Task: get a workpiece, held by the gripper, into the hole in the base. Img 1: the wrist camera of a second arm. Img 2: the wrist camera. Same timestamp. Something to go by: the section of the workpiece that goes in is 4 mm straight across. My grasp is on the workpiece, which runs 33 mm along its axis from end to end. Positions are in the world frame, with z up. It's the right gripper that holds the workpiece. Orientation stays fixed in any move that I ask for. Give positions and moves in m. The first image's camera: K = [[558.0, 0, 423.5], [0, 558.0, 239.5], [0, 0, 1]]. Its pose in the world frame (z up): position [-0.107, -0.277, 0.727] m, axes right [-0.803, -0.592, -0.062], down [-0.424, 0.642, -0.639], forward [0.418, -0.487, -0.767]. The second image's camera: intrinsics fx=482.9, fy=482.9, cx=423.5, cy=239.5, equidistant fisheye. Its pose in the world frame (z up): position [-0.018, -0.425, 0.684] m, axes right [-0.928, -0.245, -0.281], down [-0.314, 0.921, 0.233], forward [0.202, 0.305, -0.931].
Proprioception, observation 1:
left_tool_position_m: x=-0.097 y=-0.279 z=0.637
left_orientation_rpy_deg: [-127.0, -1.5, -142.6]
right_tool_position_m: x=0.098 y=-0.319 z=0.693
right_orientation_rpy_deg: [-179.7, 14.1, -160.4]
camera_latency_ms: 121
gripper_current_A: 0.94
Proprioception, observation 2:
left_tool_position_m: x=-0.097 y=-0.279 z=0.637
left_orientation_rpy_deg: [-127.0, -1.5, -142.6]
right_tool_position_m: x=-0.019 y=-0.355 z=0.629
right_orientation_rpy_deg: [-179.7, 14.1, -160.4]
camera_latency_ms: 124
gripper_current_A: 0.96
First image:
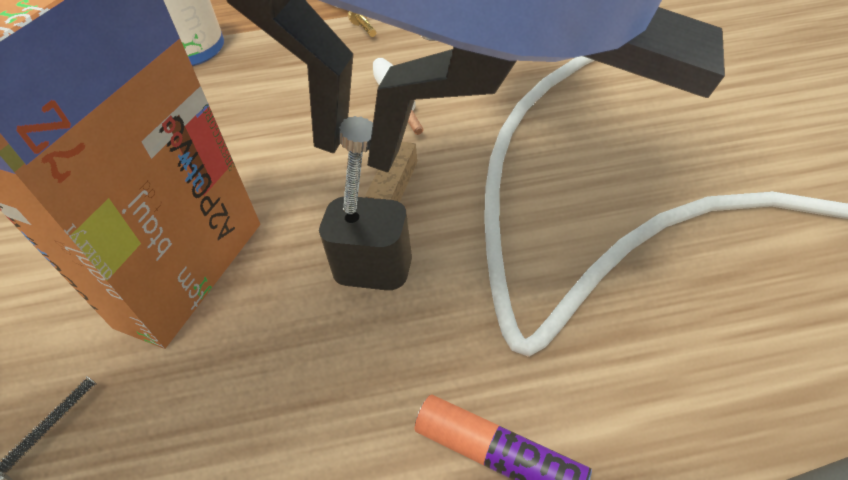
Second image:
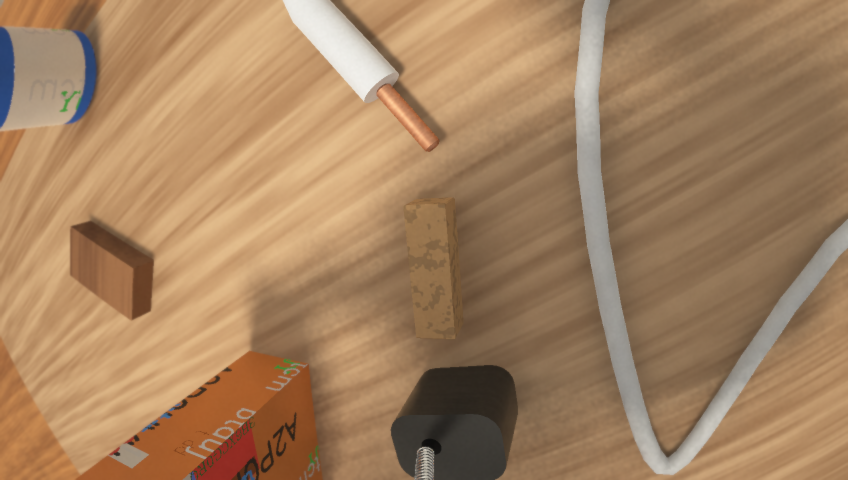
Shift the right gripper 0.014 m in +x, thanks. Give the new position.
x=-0.005 y=-0.355 z=0.629

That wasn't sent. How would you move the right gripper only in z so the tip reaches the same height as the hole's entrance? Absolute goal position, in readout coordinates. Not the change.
x=-0.019 y=-0.355 z=0.626

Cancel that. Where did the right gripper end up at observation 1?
x=0.098 y=-0.319 z=0.693
